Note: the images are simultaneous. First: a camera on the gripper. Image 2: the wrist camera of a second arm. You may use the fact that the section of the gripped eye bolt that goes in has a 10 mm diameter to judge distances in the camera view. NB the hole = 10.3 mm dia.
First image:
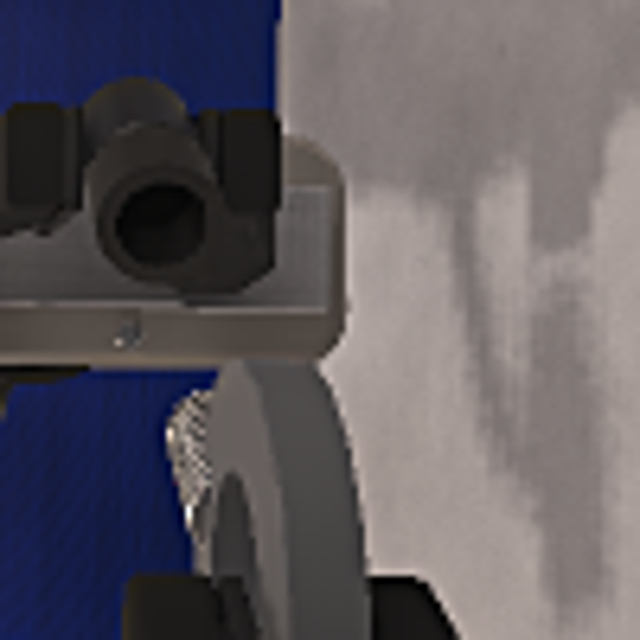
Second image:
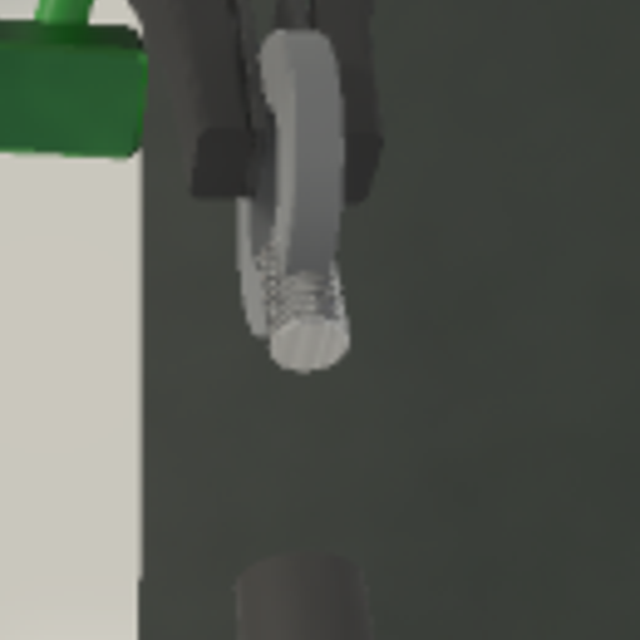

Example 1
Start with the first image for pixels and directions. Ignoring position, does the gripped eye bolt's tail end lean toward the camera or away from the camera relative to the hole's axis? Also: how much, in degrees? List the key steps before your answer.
Tip at (215, 431)
30 mm back along its center line: (272, 620)
If it were straight, that would be at (273, 624)
The difference has a component of 4.5 px toward the camera
At about 10.12 px/mm, that's 4.5 / 10.12 = 0.4 mm
Its tail end leans asin(0.4 / 30) = 1° that way, so its tip points away from the camera
Answer: Toward, 1°

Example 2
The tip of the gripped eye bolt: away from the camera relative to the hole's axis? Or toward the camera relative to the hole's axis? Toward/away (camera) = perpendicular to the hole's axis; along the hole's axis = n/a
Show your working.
The first image: tip at (215, 431), hole at (162, 225)
The second image: tip at (309, 347), hole at (299, 584)
Let g be the gap along the axis, d the offset away from the first image's camera, and s the offset to the right in the first image
s ≈ -0.8 mm
In the first image it looks 20.7 mm out along the axis: 0.43 g + 0.9 d = 20.7
In the second image it looks 28.1 mm out along the axis: 0.87 g + 0.41 d - 0.26 s = 28.1
Solving: g = 27.4 mm, d = 9.9 mm
Answer: Away

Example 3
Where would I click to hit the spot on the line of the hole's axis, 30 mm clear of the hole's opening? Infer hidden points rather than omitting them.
(202, 357)

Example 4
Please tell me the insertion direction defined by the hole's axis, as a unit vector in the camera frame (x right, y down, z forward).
[-0.01, -0.36, 0.93]

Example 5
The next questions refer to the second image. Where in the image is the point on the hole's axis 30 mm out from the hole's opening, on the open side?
(274, 377)

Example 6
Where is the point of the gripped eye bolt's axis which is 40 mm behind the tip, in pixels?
(276, 130)

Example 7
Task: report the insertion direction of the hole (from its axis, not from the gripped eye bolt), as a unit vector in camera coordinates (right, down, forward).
[-0.01, 0.77, -0.64]

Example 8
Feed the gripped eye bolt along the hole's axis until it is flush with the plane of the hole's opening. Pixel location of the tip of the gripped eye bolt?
(338, 541)

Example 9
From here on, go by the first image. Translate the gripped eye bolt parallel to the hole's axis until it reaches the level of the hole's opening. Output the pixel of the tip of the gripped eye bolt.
(178, 303)
